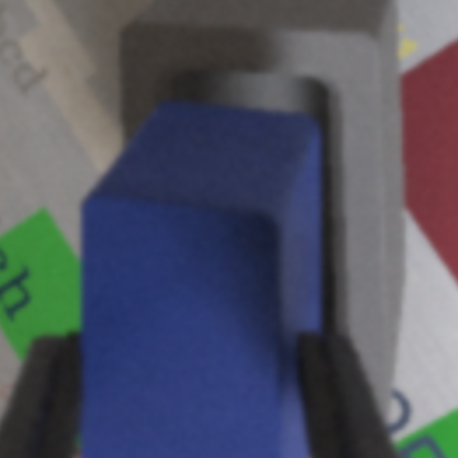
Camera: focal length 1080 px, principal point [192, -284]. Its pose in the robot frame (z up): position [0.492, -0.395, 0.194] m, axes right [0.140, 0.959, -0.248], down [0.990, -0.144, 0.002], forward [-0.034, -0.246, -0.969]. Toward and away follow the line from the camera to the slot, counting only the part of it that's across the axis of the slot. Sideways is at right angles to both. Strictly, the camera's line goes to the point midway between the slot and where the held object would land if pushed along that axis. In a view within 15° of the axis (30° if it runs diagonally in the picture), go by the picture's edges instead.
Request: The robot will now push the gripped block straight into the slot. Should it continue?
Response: Yes. It's lined up and straight, so slide it straight in.

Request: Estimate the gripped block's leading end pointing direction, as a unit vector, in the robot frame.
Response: [0.00, 0.00, -1.00]

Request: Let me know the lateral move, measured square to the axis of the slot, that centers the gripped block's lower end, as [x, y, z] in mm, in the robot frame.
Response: [0.0, -0.1, 0.0]

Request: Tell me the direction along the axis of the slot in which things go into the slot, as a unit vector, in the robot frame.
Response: [0.00, 0.00, -1.00]

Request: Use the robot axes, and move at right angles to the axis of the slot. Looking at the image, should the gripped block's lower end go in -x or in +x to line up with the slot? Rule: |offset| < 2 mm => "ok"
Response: ok

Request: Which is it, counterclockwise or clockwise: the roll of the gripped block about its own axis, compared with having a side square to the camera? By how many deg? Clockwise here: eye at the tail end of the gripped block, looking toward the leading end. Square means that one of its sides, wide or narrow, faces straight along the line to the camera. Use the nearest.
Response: counterclockwise, 23°

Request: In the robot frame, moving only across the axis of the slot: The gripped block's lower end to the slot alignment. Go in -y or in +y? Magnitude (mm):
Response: 0 mm

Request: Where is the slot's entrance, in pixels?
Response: [249, 222]

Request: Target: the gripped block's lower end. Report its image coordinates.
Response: [235, 257]

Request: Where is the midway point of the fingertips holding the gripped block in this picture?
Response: [192, 356]

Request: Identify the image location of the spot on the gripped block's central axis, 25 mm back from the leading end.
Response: [188, 366]

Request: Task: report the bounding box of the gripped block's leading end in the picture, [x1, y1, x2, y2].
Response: [154, 98, 319, 423]

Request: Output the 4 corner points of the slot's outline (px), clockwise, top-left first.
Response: [166, 73], [326, 81], [336, 378], [175, 359]

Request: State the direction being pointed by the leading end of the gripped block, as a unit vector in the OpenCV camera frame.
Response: [0.25, 0.00, 0.97]

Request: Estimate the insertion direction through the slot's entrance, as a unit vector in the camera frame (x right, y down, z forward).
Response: [0.25, 0.00, 0.97]

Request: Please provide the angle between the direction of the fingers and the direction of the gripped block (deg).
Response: 14°

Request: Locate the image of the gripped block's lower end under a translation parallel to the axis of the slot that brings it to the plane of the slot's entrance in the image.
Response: [250, 222]

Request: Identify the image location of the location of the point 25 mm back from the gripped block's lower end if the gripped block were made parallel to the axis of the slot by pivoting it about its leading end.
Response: [188, 366]

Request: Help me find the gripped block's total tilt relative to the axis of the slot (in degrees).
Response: 0°
